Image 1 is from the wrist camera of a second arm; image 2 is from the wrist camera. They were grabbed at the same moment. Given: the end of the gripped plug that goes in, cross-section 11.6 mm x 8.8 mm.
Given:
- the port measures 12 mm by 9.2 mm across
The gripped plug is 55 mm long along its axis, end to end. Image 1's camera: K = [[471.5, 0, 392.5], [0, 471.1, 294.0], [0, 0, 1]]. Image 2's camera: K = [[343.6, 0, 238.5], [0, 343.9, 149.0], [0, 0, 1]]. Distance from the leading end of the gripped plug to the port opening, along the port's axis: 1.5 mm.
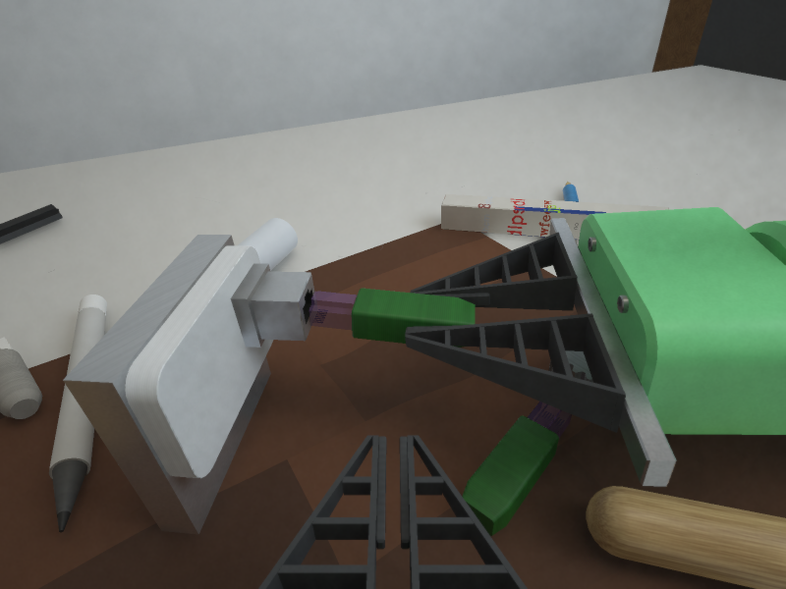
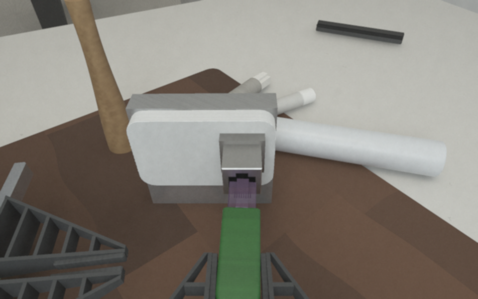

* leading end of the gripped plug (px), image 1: [313, 308]
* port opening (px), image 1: [308, 306]
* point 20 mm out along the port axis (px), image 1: [365, 307]
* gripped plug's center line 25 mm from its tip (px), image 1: [384, 315]
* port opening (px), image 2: [242, 182]
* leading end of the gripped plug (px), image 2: [242, 186]
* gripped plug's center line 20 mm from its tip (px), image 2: [241, 225]
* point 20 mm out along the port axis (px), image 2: [241, 219]
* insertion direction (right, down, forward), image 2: [0.02, -0.67, 0.74]
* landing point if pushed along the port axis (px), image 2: [242, 183]
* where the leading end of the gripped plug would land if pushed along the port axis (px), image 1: [309, 307]
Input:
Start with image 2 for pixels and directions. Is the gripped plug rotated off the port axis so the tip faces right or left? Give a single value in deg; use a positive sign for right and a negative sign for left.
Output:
1
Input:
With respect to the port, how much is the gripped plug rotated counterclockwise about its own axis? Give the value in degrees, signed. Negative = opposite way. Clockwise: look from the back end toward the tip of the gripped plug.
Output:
-1
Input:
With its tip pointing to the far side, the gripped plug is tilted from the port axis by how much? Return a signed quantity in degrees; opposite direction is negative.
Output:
-4
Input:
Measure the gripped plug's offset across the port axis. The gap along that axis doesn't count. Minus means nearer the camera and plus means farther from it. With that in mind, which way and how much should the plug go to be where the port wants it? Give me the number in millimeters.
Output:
-1.0 mm
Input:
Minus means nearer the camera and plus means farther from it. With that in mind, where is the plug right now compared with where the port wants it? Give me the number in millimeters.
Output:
+1.0 mm
